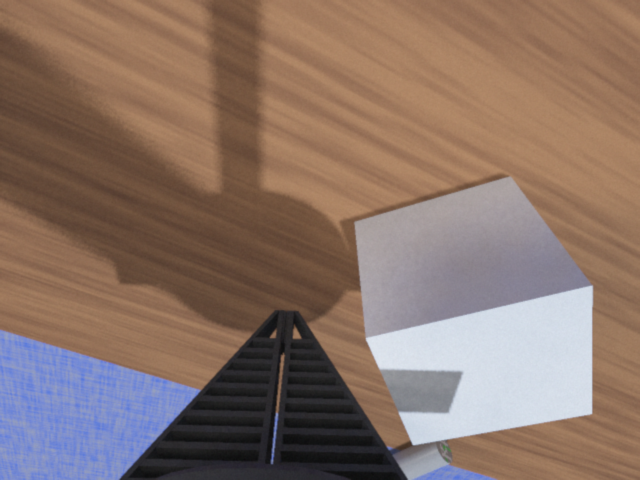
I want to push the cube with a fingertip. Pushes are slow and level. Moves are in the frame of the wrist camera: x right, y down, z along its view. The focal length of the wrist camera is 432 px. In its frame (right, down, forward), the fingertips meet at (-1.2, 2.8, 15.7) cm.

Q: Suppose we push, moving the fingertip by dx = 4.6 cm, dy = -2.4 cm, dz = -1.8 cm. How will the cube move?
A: It slides, and turns clockwise by about 45° (seen from above).

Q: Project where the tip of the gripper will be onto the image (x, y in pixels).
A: (424, 251)

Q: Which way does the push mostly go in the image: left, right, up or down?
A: right

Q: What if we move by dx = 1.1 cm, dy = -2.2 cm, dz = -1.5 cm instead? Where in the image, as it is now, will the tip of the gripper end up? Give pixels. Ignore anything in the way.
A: (315, 257)

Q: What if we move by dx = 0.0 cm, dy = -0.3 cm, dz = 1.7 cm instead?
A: (290, 301)
